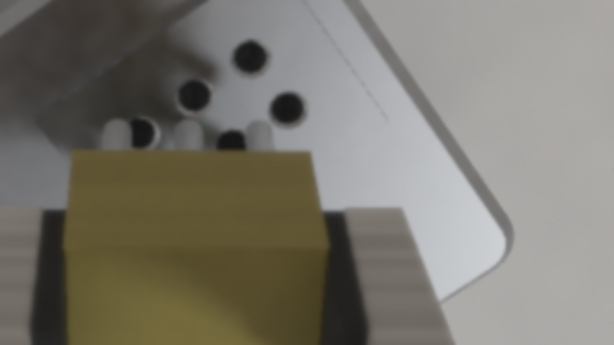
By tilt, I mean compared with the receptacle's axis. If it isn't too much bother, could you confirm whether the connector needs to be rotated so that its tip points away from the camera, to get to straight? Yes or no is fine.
Yes
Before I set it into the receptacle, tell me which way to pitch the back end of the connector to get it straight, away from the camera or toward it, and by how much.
Toward the camera by 7.2°
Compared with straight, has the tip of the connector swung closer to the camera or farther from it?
closer
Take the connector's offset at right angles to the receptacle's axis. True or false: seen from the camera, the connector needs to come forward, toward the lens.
True
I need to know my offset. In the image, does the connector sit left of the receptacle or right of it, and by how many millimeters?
Left of it, 4 mm
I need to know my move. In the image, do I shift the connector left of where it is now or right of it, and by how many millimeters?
Right of it, 4 mm
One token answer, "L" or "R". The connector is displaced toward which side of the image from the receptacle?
L
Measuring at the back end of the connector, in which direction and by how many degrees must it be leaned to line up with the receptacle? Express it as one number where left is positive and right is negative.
-6.3°
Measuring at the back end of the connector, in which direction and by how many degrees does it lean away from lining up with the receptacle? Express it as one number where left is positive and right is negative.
+6.3°
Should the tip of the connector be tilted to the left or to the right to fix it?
The tip should be tilted to the left.
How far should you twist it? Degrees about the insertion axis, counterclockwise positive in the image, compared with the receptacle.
+35.0
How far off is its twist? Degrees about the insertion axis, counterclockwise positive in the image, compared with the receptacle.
-35.0
